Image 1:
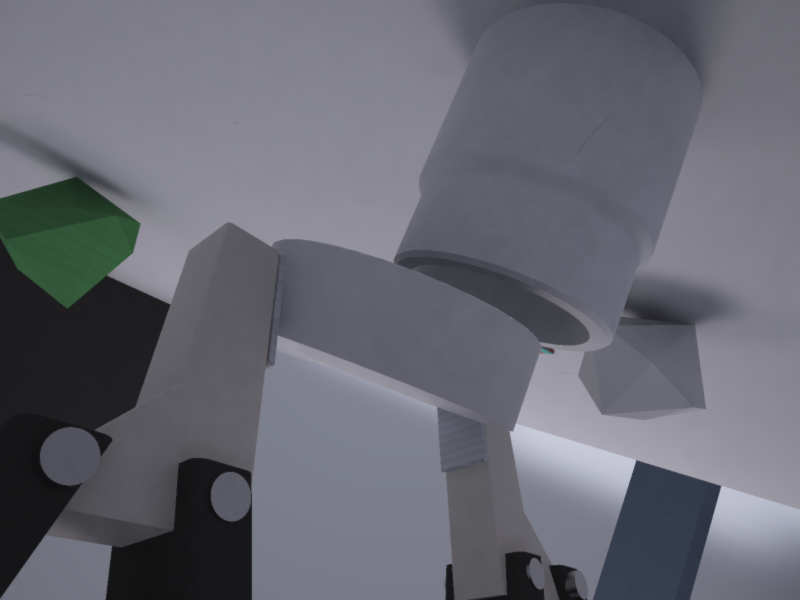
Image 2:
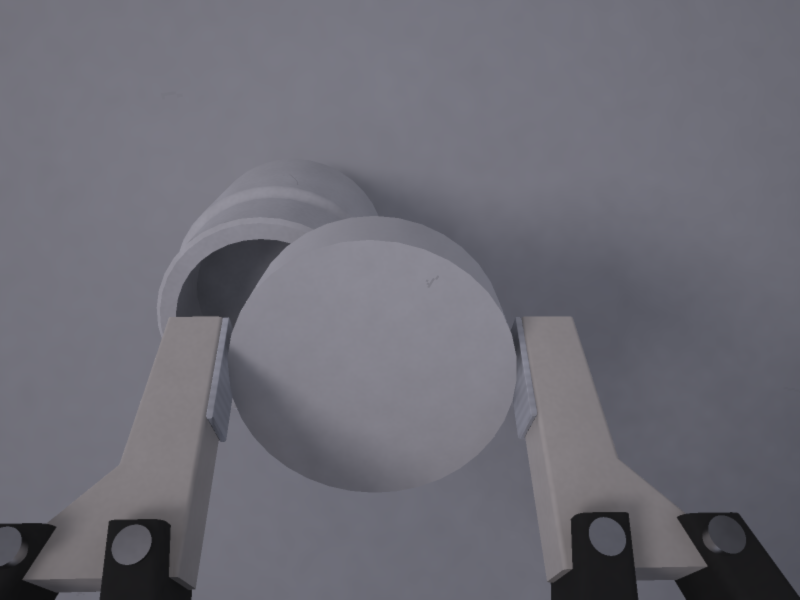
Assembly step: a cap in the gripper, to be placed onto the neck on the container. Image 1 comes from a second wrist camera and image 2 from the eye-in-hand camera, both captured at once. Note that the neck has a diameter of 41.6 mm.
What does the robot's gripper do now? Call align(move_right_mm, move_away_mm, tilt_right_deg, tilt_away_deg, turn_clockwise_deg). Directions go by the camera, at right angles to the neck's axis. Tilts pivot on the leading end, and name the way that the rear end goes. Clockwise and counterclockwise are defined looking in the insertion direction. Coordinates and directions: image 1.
align(14.9, 13.6, -1, -2, 0)
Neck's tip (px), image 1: [496, 307]
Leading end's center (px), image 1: [404, 300]
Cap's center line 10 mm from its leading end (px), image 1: [382, 359]
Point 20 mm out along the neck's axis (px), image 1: [457, 410]
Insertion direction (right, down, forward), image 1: [0.38, -0.90, 0.21]
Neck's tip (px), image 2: [268, 325]
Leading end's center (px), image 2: [375, 339]
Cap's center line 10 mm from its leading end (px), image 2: [373, 367]
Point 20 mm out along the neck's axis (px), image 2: [248, 381]
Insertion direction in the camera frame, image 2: [-0.04, -0.40, 0.92]
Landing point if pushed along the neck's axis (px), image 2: [375, 320]
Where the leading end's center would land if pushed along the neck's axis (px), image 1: [423, 256]
